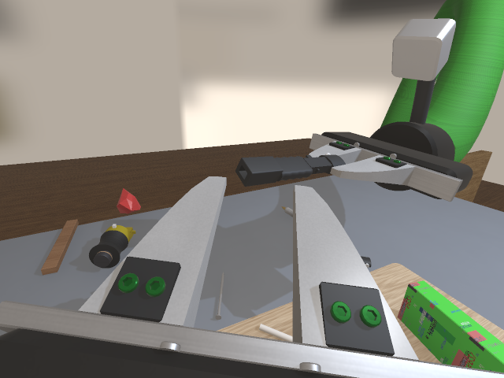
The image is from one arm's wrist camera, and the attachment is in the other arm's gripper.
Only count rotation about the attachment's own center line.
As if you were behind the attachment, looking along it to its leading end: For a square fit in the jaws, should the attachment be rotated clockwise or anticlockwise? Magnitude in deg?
clockwise, 24°
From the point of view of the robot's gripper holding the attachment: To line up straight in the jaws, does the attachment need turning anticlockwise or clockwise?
clockwise
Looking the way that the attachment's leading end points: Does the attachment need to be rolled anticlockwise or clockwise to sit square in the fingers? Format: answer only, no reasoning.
clockwise
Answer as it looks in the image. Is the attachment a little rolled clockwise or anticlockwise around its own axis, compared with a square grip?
clockwise
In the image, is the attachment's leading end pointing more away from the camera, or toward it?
toward
